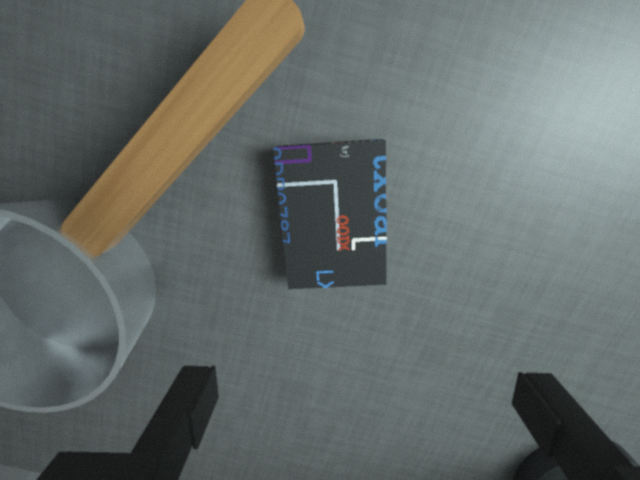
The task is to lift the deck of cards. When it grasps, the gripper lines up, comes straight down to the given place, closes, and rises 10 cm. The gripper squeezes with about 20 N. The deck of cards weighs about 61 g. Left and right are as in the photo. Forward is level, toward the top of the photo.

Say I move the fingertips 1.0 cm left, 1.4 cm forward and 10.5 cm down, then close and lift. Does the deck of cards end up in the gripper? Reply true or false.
false

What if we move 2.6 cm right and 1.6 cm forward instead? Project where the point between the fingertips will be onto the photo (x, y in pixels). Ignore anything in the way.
[471, 332]

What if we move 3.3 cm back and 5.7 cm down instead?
[349, 355]
